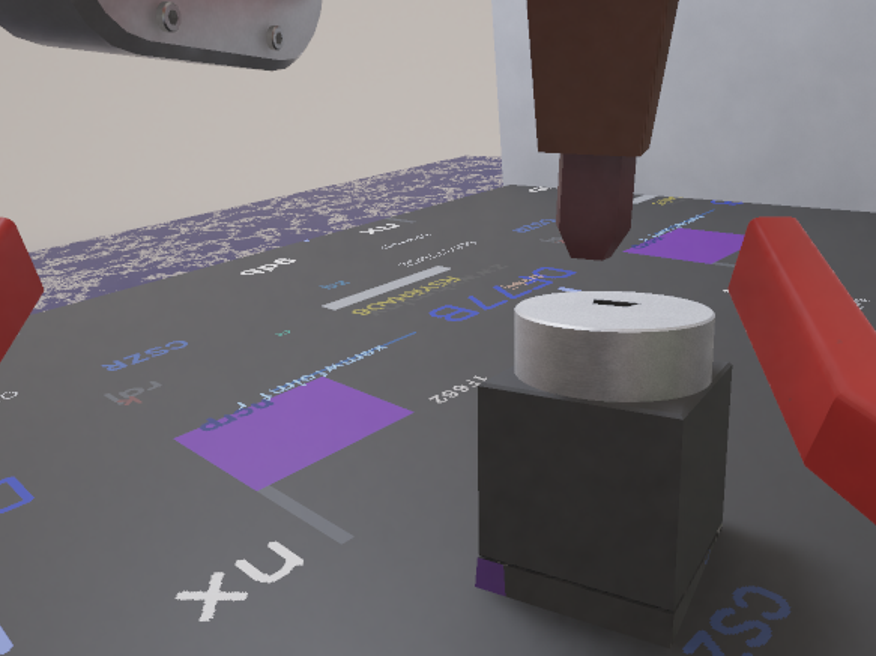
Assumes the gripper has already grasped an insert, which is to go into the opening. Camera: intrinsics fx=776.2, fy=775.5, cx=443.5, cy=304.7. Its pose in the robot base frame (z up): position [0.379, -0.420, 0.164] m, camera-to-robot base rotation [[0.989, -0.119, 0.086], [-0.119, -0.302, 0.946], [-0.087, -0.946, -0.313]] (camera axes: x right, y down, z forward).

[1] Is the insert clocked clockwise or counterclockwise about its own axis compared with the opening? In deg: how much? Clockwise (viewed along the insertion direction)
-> Counterclockwise, 12°

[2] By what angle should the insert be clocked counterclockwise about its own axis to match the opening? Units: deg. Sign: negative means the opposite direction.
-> -12

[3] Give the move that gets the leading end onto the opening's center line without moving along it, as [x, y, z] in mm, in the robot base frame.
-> [40.0, 103.5, -15.6]

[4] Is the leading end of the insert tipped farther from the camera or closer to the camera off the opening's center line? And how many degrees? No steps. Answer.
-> Farther, 6°

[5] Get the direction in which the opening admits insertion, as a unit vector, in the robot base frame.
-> [-0.09, -0.11, -0.99]

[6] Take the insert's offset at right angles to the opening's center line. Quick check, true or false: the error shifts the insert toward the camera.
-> True

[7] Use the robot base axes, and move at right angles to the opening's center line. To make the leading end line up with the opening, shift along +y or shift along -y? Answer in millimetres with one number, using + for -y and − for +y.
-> -103.5

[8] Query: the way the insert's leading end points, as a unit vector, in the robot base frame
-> [-0.10, -0.01, -1.00]

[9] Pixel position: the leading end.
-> (588, 257)

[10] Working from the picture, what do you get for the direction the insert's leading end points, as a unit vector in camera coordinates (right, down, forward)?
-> [-0.01, 0.96, 0.30]

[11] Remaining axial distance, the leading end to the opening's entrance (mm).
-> 29.8 mm

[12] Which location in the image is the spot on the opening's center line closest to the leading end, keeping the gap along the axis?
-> (616, 210)

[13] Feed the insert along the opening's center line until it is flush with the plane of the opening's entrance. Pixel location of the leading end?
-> (584, 416)
